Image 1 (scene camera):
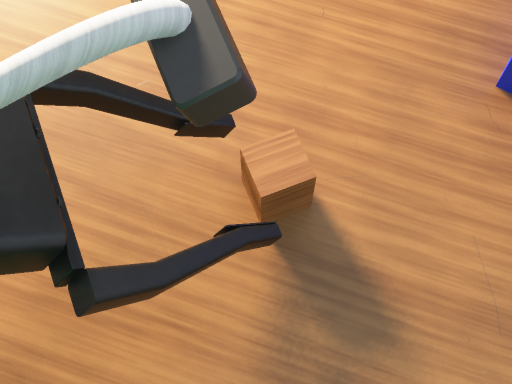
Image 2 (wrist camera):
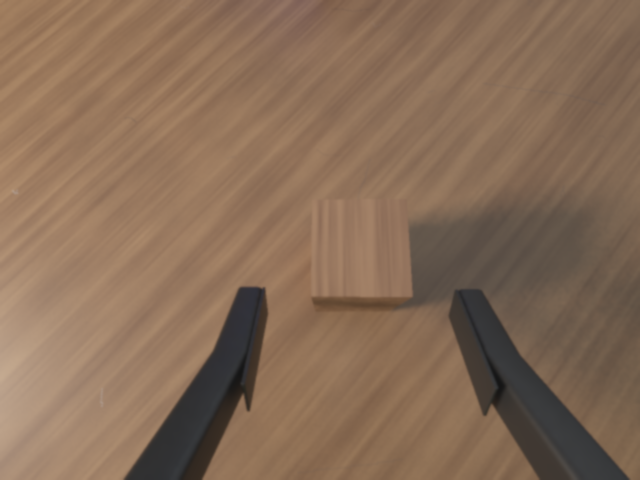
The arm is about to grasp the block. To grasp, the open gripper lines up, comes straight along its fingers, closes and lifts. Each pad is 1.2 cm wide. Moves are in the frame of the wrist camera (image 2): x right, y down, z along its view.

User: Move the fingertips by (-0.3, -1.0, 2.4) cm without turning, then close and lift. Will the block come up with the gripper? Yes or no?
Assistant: Yes

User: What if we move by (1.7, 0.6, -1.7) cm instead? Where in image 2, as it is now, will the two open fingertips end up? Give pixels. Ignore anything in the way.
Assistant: (318, 331) and (532, 334)

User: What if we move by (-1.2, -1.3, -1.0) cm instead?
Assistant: (223, 263) and (423, 265)

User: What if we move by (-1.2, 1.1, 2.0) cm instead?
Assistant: (242, 320) and (400, 322)

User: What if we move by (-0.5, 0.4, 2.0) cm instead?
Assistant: (260, 302) and (418, 304)
